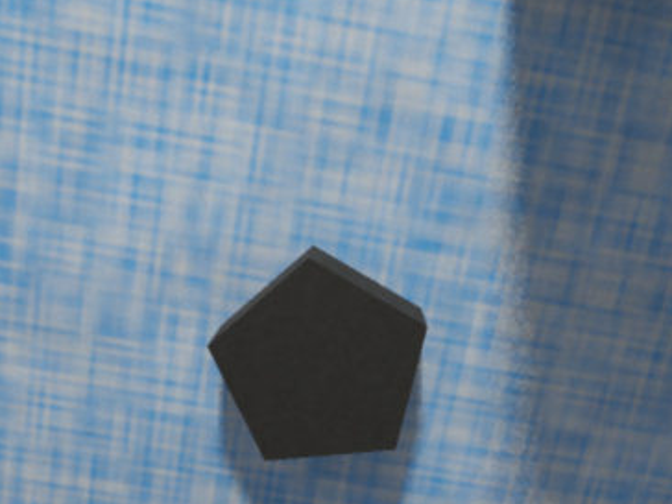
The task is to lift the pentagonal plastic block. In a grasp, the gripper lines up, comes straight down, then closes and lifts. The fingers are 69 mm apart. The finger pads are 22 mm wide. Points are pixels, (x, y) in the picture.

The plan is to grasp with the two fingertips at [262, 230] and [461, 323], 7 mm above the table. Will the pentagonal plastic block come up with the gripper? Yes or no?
Yes
